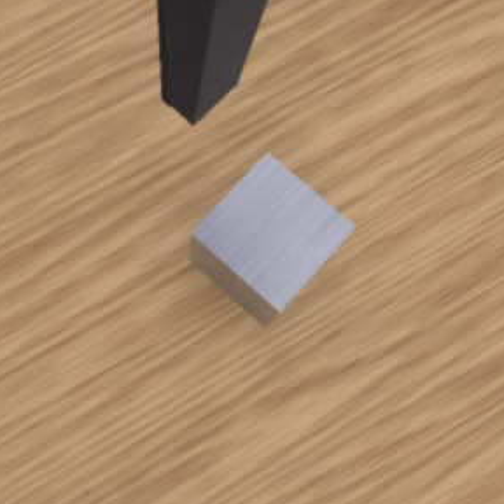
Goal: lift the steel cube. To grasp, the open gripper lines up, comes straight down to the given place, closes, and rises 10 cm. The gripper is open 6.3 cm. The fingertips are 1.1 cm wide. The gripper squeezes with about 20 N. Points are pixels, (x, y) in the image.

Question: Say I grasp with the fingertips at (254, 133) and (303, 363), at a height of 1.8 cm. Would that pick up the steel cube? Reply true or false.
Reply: true
